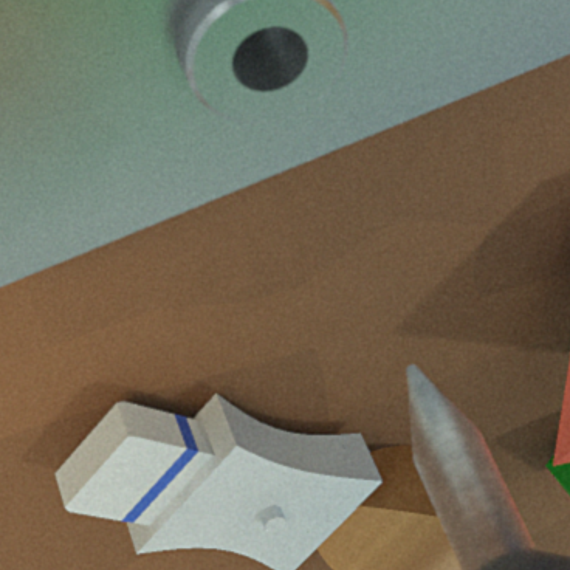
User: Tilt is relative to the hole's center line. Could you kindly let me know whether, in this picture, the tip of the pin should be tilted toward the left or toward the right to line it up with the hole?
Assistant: The tip should be tilted toward the left.
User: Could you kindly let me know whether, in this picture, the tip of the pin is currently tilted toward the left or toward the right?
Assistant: The tip is tilted toward the right.
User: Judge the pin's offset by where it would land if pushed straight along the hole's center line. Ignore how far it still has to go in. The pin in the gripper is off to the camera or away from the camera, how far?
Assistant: Away from the camera, 3.2 mm.
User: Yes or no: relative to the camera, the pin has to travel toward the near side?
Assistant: Yes
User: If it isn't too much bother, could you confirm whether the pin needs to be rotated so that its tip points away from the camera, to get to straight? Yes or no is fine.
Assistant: Yes
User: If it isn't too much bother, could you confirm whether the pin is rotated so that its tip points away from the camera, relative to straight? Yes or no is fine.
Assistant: No
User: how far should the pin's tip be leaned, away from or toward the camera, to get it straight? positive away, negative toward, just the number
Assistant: +2°
